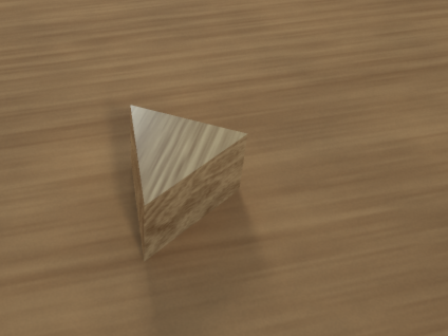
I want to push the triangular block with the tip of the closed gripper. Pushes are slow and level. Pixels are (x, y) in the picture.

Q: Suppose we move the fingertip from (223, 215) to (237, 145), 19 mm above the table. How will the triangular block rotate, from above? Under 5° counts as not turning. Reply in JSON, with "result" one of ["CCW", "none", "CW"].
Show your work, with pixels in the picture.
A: In the picture, it goes mostly up.
The center of mass is at (173, 174). Projected to the push's height, it's at (173, 162).
The push's line passes right of the center of mass.
Pushing up, right of the center of mass, turns it counterclockwise.
Answer: {"result": "CCW"}
